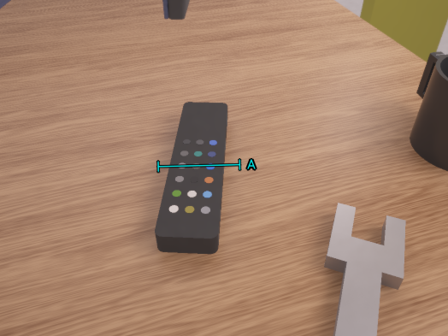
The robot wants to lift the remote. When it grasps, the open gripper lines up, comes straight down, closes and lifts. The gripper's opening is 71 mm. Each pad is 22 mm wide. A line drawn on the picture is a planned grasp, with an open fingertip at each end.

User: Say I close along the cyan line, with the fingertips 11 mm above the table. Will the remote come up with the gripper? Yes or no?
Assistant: Yes
